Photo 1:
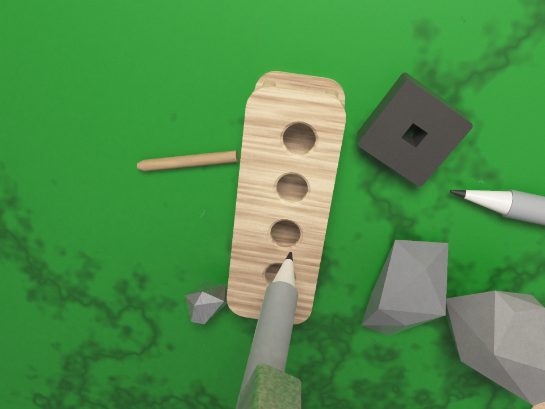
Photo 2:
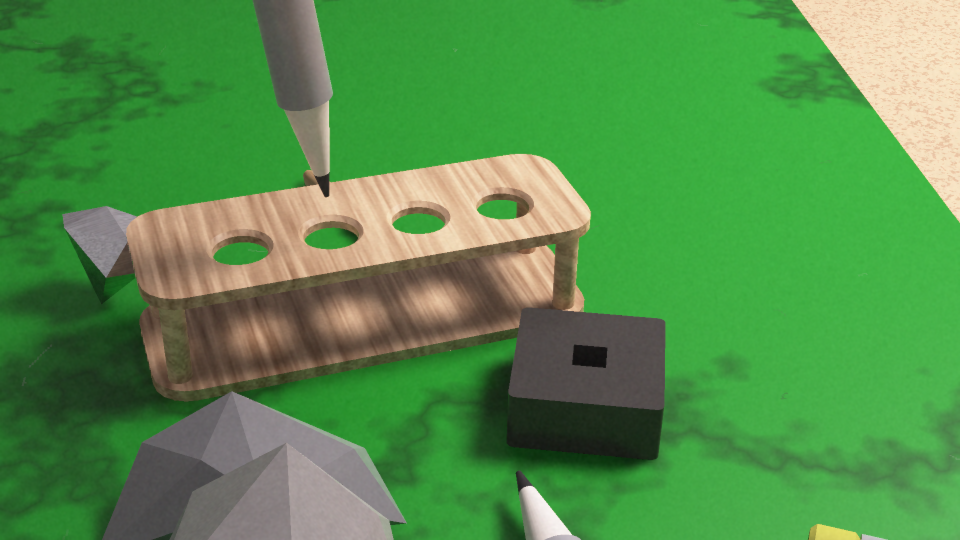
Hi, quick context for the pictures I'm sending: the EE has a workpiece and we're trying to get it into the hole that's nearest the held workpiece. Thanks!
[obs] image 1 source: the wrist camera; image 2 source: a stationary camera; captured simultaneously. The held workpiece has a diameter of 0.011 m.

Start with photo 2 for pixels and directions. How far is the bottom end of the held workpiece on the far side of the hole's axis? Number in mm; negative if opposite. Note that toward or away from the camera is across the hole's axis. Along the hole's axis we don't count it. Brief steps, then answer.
Photo 2: leading end at x=326, y=195, hole at x=330, y=231
Photo 1: leading end at x=290, y=253, hole at x=285, y=235
Let g be the gap along the axis, d the offset away from photo 2's camera, and s the offset to the right in photo 2
s ≈ -0.5 mm
In photo 2 it looks 7.2 mm out along the axis: 0.85 g + 0.53 d = 7.2
In photo 1 it looks 3.0 mm across the axis (right is positive): -0.98 d + 0.19 s = 3.0
Solving: g = 10.4 mm, d = -3.2 mm
Answer: -3.2

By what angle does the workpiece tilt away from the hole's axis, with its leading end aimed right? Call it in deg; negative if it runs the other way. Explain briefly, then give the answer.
Leading end at x=326, y=195
30 mm back along its center line: x=296, y=61
If it were straight, that would be at x=319, y=60
The difference has a component of 23.0 px left
At about 5.3 px/mm, that's 23.0 / 5.3 = 4.3 mm
Its tail end leans asin(4.3 / 30) = 8° that way, so its leading end points right
Answer: 8
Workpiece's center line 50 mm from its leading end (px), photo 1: x=267, y=357
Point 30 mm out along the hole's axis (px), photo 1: x=277, y=278
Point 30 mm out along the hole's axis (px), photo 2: x=324, y=102
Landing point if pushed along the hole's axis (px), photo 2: x=329, y=239
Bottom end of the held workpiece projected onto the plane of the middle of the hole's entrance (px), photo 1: x=292, y=239

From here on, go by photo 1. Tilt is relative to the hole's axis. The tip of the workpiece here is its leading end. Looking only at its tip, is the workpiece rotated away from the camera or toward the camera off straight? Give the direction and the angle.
Toward the camera, 8°

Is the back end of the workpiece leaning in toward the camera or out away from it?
away
